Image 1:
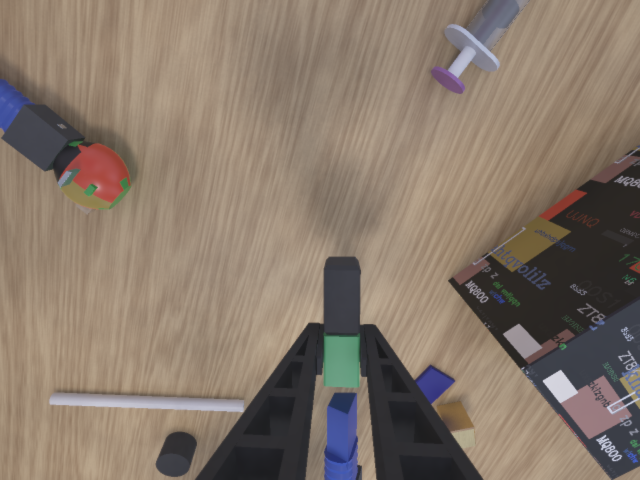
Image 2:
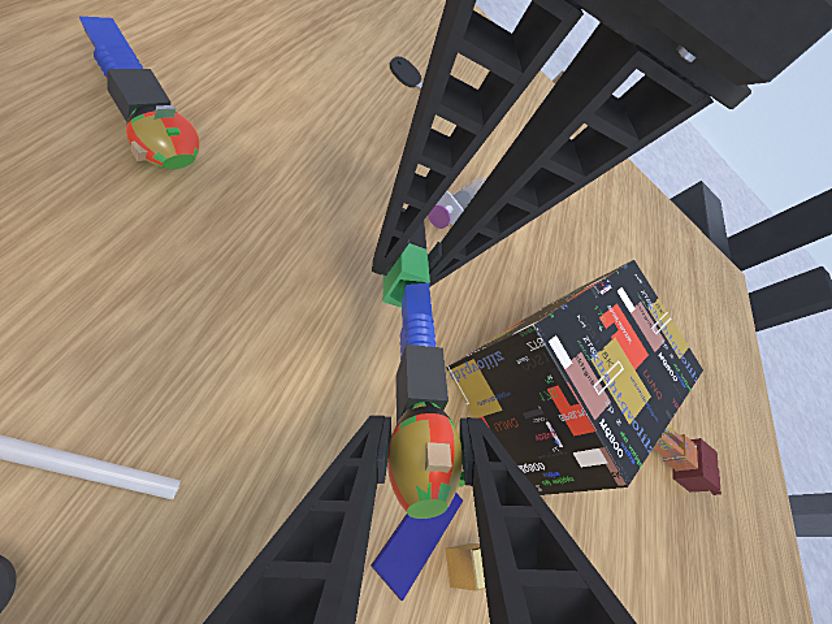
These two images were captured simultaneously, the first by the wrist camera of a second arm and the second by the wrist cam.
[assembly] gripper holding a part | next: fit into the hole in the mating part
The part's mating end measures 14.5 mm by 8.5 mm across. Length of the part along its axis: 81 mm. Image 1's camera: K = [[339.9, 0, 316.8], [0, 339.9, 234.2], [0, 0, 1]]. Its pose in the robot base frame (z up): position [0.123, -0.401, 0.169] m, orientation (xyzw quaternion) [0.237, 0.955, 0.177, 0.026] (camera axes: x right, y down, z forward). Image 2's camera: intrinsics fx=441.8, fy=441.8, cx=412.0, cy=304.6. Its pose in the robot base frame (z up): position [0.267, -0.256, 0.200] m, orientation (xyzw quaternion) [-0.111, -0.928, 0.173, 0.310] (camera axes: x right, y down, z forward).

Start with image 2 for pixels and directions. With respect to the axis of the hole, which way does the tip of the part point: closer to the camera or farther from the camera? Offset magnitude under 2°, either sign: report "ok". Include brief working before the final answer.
Tip at [414, 293]
50 mm back along its center line: [421, 407]
If it were straight, that would be at [421, 407]
The difference has a component of 0.0 px farther from the camera
At about 1.58 px/mm, that's 0.0 / 1.58 = 0.0 mm
Its back end leans asin(0.0 / 50) = 0° that way
Answer: ok
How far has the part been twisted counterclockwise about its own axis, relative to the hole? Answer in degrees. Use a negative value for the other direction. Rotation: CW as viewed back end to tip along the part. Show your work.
Across its tip, its midline runs from [404, 292] to [424, 295]
Matched to the hole, that would run from [405, 290] to [423, 296]
So it's rolled about 15° counterclockwise
Answer: 15
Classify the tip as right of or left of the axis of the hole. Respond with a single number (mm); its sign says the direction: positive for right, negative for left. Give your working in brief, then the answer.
Tip at [414, 293], hole at [405, 291]
Gap along the axis ≈ 7.2 mm
Pushed straight in, it lands at [413, 280]
Its miss has a component of 8.4 px right
Scale that way ≈ 2.45 px/mm
Offset = 8.4 / 2.45 = 3.4 mm
Answer: 3.4
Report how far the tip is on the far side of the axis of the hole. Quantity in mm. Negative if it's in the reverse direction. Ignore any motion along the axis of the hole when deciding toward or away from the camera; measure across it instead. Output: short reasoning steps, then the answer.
Image 2: tip at [414, 293], hole at [405, 291]
Image 1: tip at [341, 400], hole at [341, 373]
Let g be the gap along the axis, d the offset away from image 2's camera, and s the offset to the right in image 2
s ≈ 3.4 mm
In image 2 it looks 1.0 mm out along the axis: 0.72 g + 0.7 d - 0.01 s = 1.0
In image 1 it looks 9.7 mm out along the axis: 0.88 g - 0.43 d + 0.23 s = 9.7
Solving: g = 7.2 mm, d = -6.0 mm
Answer: -6.0
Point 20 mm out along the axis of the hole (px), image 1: [341, 420]
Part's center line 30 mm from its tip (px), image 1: [341, 473]
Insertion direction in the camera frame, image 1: [0.00, -0.99, -0.12]
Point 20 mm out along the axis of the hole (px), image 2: [407, 328]
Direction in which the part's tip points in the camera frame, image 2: [-0.04, -0.74, 0.67]
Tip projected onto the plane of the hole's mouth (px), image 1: [341, 382]
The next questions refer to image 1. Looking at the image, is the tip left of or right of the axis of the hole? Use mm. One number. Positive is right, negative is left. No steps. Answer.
0.2
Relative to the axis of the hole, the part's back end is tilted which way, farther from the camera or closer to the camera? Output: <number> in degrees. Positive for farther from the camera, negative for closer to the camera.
0
